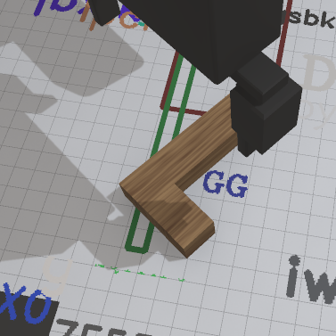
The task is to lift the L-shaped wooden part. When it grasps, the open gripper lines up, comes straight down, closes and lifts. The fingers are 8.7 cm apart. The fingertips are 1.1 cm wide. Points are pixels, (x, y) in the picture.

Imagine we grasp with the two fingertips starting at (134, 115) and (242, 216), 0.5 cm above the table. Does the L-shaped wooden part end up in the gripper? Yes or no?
Yes
